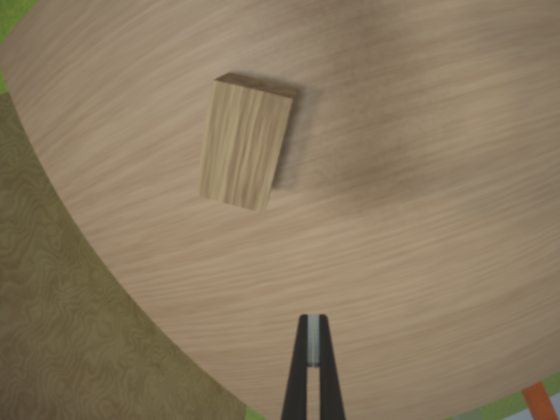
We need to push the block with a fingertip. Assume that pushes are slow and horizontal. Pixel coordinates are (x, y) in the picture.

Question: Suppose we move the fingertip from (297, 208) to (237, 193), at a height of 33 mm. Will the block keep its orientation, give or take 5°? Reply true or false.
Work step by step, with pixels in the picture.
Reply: In the picture, it goes mostly left.
The center of mass is at (245, 141). Projected to the push's height, it's at (242, 145).
The push's line passes below the center of mass.
Pushing left, below the center of mass, turns it clockwise.
Answer: false
